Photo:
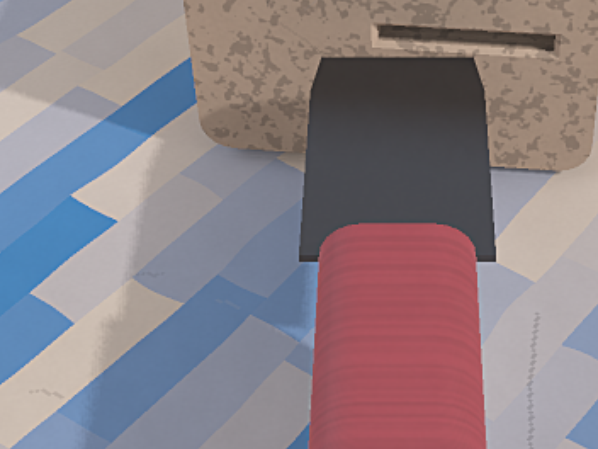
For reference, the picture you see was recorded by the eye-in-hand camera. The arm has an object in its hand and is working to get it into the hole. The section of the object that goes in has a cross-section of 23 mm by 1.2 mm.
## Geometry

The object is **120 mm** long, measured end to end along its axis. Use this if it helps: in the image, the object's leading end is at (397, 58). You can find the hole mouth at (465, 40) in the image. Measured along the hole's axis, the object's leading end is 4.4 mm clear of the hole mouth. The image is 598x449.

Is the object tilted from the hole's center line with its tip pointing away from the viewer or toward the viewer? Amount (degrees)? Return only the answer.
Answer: Away, 1°

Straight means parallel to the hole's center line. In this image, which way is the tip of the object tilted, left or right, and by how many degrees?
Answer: Left, 7 degrees

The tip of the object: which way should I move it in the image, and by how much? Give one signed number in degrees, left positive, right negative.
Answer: -7°

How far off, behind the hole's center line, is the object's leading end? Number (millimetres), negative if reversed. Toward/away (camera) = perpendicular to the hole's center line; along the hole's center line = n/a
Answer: +1.6

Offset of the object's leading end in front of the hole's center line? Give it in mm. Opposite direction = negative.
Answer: -1.6

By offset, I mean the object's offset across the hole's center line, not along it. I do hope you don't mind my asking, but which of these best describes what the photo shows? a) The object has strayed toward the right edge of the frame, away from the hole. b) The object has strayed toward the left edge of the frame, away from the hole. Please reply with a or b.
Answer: b

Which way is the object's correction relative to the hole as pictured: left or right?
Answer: Right
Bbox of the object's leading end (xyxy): [323, 56, 471, 60]
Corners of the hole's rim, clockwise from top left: (376, 27), (555, 38), (553, 54), (377, 43)
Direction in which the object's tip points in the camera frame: [0.00, -0.70, 0.71]
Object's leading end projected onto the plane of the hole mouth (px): (401, 39)
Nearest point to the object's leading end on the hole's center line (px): (462, 59)
